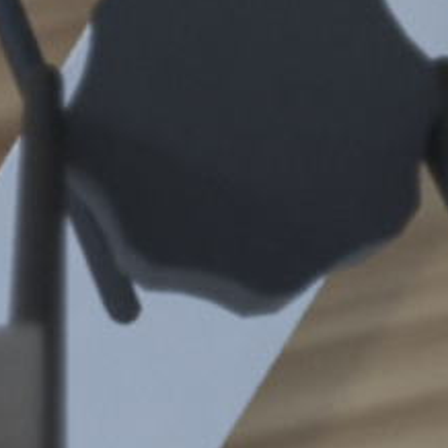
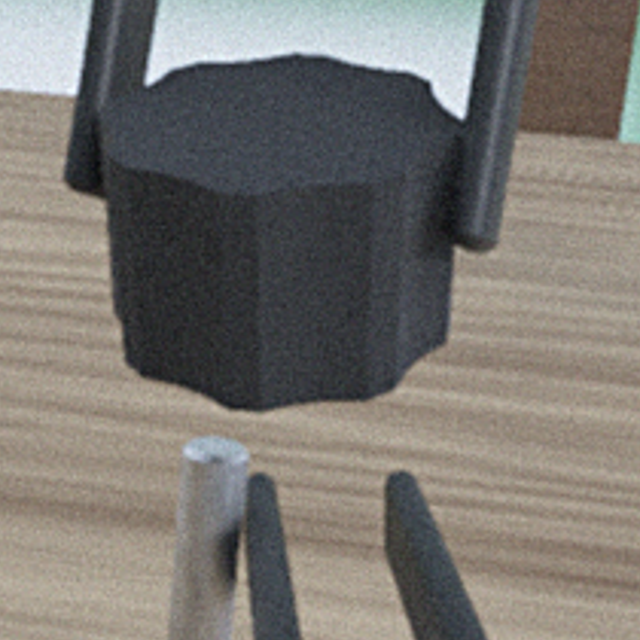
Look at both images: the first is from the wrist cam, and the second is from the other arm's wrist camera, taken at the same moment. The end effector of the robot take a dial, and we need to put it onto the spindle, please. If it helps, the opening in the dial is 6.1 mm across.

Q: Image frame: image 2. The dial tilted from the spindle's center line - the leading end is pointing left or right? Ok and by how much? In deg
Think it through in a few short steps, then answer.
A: Leading end at (278, 322)
10 mm back along its center line: (277, 211)
If it were straight, that would be at (290, 200)
The difference has a component of 12.2 px left
At about 12.8 px/mm, that's 12.2 / 12.8 = 1.0 mm
Its tail end leans asin(1.0 / 10) = 6° that way, so its leading end points right
Answer: right, 6°
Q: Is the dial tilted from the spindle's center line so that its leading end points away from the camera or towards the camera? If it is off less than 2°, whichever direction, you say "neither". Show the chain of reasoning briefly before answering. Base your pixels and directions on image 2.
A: If it were straight, the dial would be seen about 76° from end-on
It's seen about 60° from end-on
Its tail end leans 76 - 60 = 16° towards the camera, so its leading end points away from the camera
Answer: away
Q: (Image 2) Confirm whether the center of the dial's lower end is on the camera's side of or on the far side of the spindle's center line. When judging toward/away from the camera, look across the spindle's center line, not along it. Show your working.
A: Leading end at (278, 322), spindle at (216, 446)
Gap along the axis ≈ 12.9 mm
Pushed straight on, it lands at (263, 470)
Its miss has a component of 19.6 px towards the camera
Scale that way ≈ 3.98 px/mm
Offset = 19.6 / 3.98 = 4.9 mm
Answer: camera's side
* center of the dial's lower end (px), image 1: (231, 147)
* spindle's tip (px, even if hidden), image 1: (281, 168)
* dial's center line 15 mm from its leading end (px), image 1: (248, 113)
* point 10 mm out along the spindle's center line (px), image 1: (294, 184)
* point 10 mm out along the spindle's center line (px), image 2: (226, 335)
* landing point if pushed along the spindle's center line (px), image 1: (218, 129)
